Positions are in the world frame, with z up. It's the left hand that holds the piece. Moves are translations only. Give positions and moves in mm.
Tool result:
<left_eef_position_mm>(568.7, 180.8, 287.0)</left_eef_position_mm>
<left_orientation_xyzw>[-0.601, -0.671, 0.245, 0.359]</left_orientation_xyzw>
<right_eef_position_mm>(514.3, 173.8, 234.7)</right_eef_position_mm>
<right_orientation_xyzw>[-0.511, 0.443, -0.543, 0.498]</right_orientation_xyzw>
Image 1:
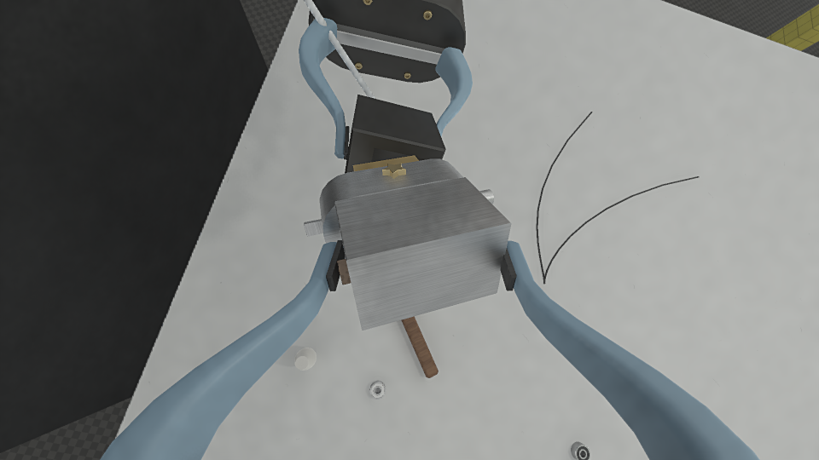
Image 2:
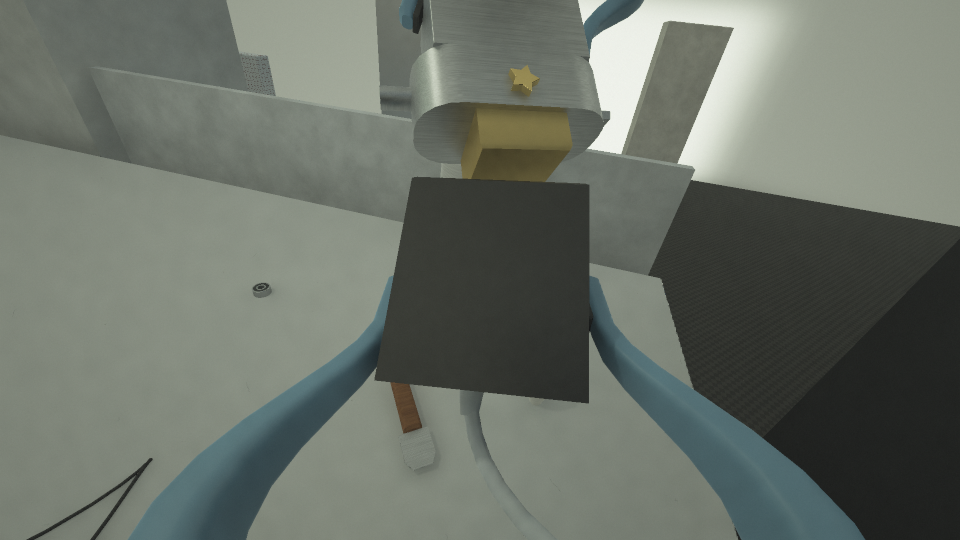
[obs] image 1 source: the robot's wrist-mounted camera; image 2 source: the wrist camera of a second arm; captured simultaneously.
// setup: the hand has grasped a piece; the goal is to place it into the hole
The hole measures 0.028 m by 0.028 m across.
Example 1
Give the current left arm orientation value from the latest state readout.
[-0.601, -0.671, 0.245, 0.359]
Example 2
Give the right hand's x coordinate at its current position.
514.3
